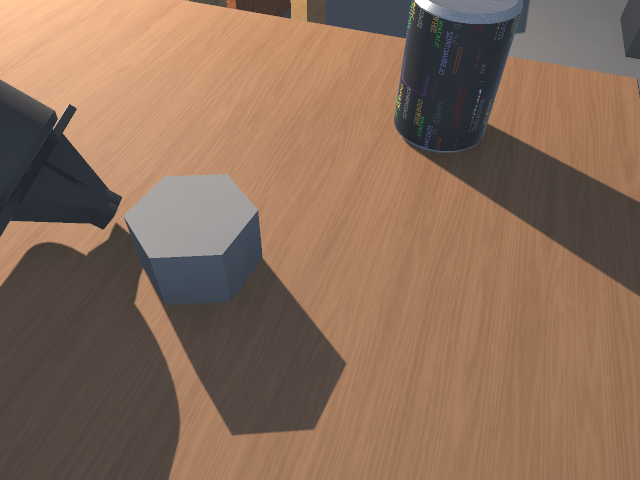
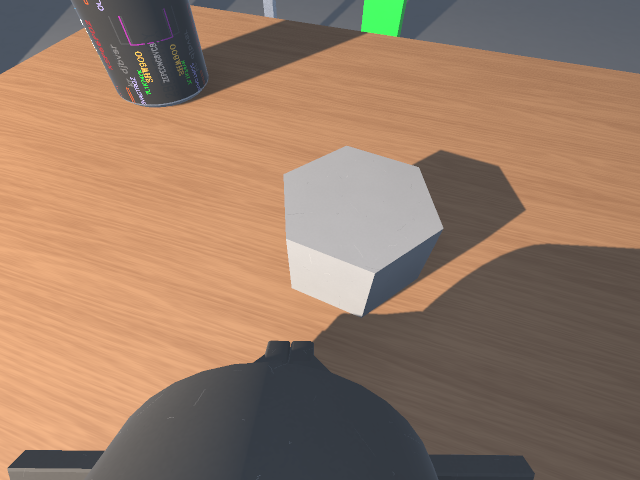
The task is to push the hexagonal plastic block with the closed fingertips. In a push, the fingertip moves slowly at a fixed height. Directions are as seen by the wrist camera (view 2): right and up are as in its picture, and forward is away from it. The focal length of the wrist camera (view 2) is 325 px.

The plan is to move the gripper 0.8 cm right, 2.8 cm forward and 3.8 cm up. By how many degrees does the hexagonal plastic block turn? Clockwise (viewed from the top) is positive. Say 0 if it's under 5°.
10

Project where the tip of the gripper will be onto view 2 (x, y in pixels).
(312, 263)

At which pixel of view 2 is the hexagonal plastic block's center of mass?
(353, 229)

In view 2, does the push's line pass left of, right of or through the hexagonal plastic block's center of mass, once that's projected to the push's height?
Left of it
